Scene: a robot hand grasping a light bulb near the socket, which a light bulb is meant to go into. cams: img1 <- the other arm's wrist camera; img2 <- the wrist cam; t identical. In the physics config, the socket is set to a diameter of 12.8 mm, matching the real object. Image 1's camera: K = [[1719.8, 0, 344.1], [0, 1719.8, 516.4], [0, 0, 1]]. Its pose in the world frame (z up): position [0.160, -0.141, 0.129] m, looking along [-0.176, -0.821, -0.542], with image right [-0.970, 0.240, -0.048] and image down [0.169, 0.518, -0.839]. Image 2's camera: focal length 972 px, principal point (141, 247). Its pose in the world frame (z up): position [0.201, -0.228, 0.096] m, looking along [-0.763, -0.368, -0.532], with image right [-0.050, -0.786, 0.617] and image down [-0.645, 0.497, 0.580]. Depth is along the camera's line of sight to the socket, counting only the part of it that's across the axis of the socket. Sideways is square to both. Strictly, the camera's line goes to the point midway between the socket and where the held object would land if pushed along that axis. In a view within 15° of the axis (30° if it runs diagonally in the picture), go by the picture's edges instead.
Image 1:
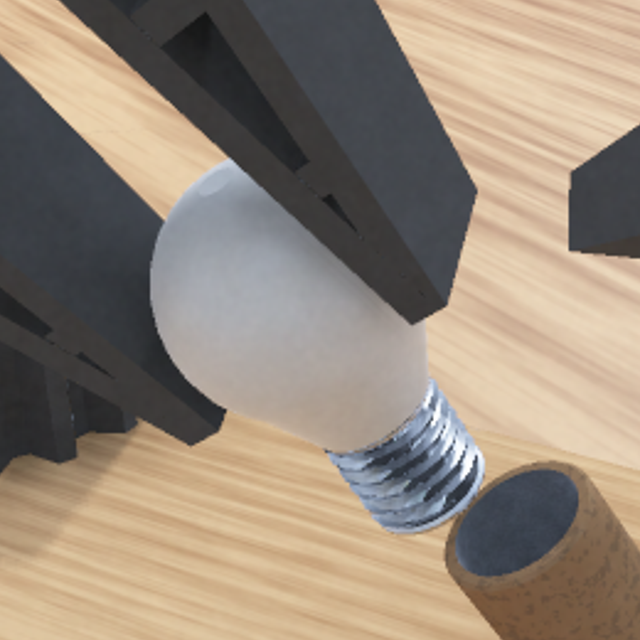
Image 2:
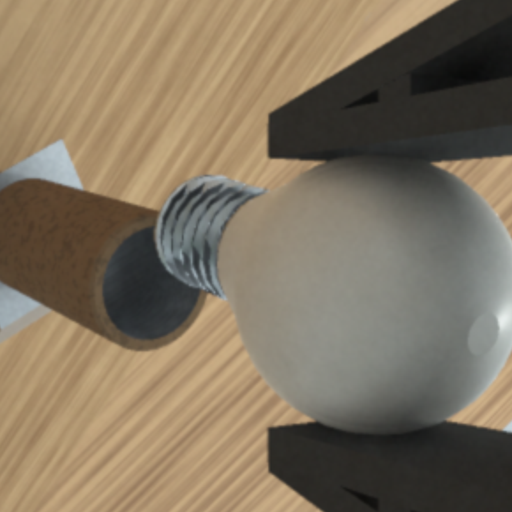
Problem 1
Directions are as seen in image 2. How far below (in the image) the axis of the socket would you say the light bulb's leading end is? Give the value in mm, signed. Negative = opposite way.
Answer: -7.2

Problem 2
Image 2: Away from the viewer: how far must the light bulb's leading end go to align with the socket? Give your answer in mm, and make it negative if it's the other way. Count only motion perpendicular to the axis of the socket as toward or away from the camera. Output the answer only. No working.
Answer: -0.2

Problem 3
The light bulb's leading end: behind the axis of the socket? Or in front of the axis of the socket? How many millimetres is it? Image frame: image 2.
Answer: 0.2 mm behind

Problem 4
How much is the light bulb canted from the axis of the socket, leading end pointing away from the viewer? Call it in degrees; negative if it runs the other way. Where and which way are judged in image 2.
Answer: -0.8

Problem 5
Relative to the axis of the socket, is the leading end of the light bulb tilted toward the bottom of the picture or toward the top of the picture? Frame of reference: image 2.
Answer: Up

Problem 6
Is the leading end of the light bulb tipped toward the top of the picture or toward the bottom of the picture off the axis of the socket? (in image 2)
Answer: Up

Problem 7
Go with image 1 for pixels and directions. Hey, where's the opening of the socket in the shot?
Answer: (515, 521)

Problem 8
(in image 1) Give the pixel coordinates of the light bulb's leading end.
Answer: (431, 490)

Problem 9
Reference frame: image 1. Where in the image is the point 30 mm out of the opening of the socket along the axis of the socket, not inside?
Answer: (342, 288)

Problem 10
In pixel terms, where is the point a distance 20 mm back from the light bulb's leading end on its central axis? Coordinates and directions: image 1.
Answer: (324, 337)

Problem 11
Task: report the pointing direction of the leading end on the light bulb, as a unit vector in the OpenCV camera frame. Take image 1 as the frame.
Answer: [0.49, 0.65, 0.58]

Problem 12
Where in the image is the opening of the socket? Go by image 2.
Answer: (153, 283)

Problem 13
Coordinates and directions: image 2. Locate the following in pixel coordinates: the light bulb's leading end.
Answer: (199, 227)

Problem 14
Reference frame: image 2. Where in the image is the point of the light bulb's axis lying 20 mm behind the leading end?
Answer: (324, 274)

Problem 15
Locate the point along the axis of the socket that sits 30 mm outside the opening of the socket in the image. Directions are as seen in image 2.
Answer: (340, 358)

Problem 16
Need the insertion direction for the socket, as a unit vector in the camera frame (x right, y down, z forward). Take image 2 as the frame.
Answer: [-0.51, -0.18, 0.84]

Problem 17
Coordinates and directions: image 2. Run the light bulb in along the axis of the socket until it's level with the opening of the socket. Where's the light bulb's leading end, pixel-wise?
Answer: (176, 221)

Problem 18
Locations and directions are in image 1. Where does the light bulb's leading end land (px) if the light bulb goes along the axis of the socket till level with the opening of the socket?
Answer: (455, 521)

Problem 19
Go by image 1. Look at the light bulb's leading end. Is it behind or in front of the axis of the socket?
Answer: Behind

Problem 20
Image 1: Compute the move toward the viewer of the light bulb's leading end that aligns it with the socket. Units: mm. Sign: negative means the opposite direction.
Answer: +5.7
